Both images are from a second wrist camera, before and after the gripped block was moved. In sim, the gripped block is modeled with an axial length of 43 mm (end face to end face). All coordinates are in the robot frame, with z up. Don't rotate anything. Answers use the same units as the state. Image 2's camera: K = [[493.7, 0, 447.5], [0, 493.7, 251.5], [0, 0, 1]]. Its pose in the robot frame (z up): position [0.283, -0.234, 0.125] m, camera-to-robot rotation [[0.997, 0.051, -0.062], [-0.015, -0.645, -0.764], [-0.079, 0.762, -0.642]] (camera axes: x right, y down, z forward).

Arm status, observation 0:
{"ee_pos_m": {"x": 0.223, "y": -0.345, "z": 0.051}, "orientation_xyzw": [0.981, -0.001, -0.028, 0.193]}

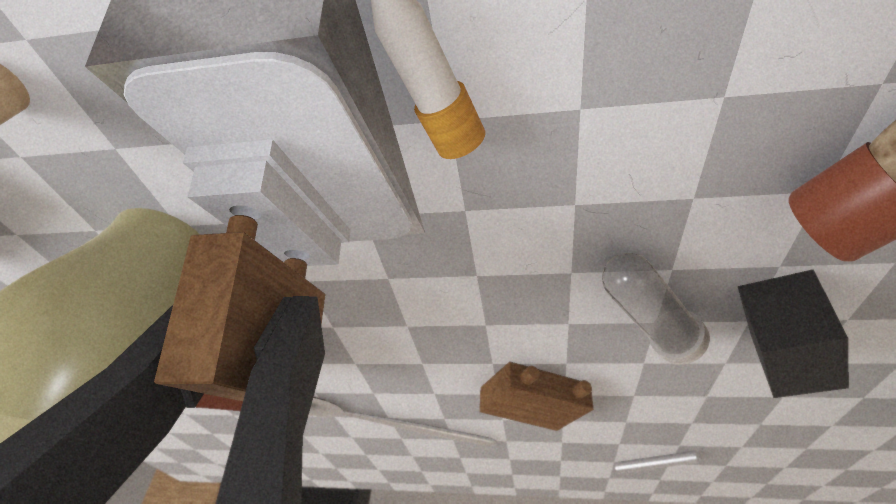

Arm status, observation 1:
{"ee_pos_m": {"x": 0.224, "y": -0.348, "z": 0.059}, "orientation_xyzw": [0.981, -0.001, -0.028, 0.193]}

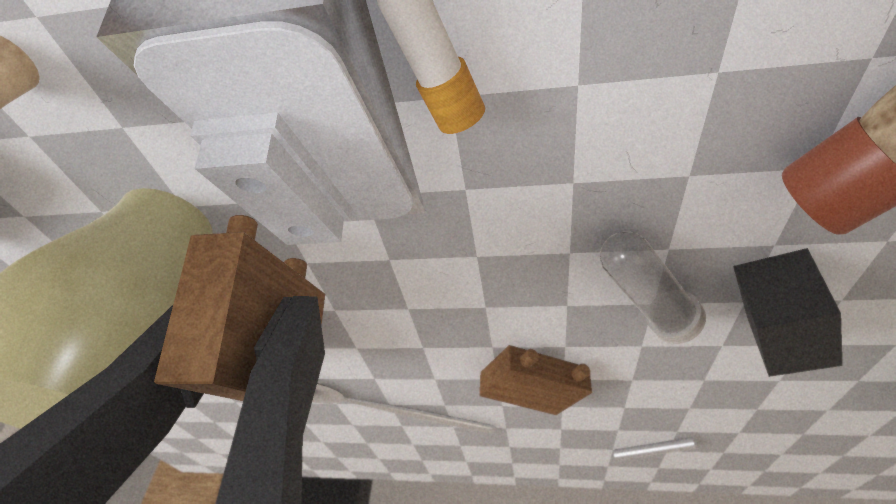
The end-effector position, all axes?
{"x": 0.224, "y": -0.348, "z": 0.059}

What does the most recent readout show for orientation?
[0.981, -0.001, -0.028, 0.193]

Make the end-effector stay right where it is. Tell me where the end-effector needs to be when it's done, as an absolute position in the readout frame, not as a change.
{"x": 0.224, "y": -0.348, "z": 0.059}
